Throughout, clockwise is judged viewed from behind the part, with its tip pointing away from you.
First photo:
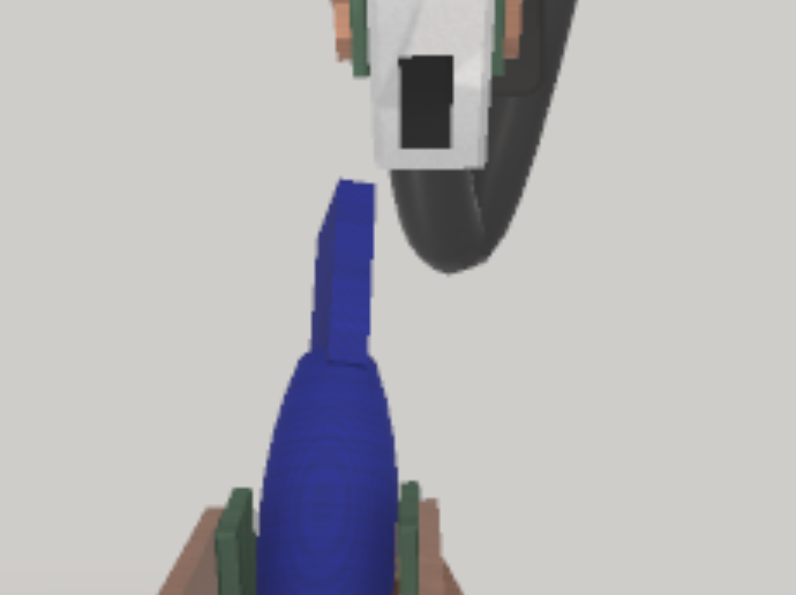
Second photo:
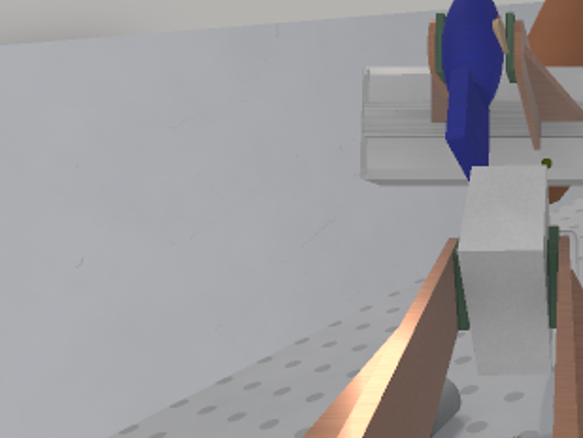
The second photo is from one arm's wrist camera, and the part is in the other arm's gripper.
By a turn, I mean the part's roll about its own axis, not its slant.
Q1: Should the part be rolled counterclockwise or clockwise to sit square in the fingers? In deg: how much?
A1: 15.2° counterclockwise
